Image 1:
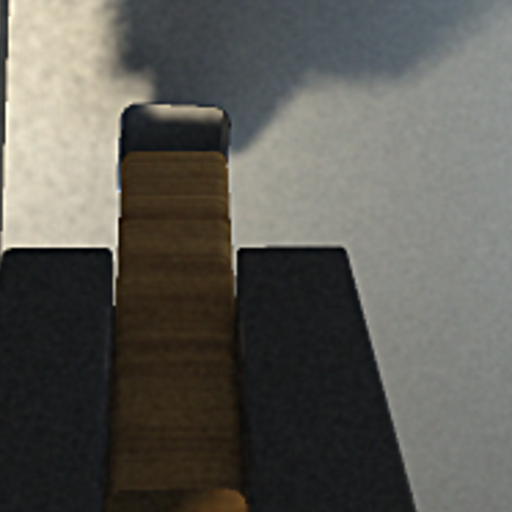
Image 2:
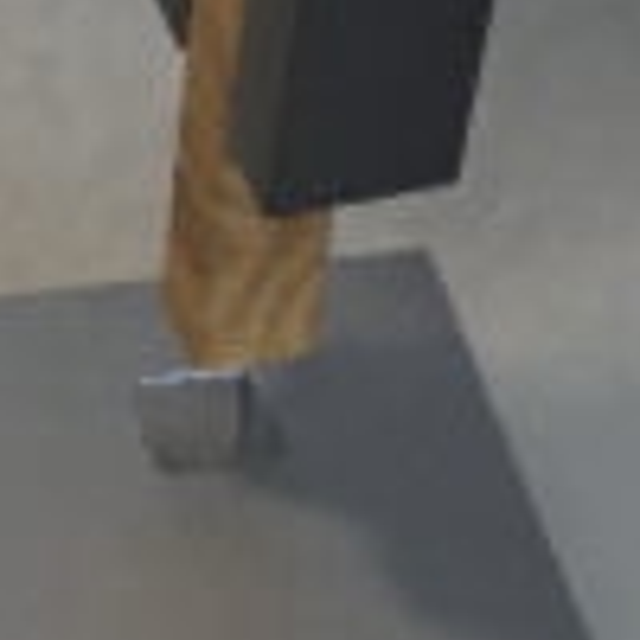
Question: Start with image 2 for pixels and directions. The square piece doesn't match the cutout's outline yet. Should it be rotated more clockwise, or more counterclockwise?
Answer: It should be rotated more clockwise.
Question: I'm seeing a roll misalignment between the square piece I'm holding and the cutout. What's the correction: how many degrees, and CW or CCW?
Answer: 4° CW
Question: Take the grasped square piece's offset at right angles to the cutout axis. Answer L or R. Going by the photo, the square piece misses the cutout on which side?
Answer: R
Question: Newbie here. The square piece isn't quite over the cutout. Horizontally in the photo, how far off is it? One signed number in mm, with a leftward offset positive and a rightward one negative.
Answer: -1 mm
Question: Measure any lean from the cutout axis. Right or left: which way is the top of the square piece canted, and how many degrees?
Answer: Left, 3 degrees
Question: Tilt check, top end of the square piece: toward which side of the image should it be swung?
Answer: Right
